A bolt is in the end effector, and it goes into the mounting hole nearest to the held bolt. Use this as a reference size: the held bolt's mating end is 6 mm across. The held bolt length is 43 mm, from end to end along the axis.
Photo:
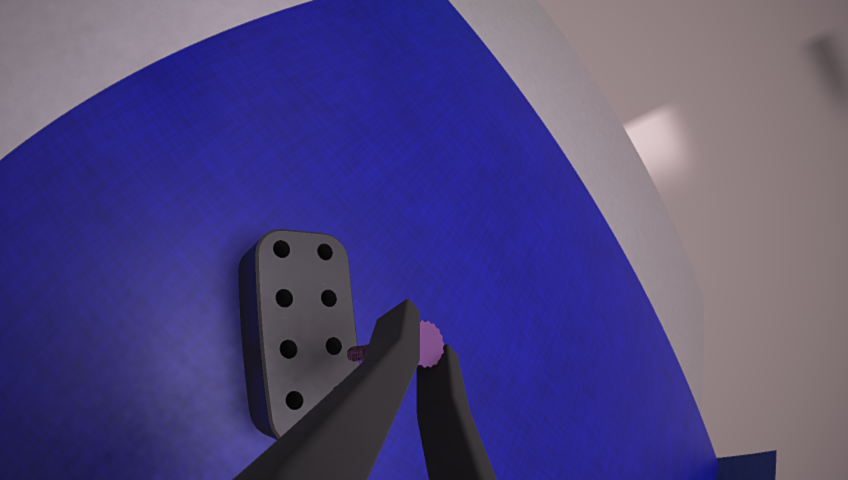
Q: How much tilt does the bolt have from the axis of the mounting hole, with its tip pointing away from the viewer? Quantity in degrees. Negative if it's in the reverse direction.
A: -1
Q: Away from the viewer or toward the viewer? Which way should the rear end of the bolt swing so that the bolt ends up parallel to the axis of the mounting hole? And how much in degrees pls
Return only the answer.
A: 1 degree toward
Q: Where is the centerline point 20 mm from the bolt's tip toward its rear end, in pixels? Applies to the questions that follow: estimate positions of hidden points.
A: (382, 350)
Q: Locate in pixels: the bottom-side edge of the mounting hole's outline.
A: (335, 355)
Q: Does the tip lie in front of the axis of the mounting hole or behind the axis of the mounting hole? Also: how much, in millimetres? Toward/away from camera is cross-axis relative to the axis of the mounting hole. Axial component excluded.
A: 1.3 mm behind
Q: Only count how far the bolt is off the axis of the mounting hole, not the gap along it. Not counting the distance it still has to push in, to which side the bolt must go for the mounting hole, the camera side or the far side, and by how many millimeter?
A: To the camera side, 1.3 mm.
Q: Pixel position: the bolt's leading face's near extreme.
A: (346, 355)
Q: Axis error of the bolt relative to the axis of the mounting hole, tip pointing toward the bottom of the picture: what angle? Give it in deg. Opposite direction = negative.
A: 0
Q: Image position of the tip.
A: (353, 354)
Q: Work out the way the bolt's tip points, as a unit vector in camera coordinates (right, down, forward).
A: [-0.64, 0.30, 0.71]
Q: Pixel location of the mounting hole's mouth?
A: (333, 346)
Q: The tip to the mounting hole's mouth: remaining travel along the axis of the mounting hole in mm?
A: 12.5 mm
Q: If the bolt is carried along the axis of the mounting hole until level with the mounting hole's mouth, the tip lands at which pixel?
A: (338, 355)
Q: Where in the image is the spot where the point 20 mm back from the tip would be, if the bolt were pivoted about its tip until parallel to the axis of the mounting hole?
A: (381, 351)
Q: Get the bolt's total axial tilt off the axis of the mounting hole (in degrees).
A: 1
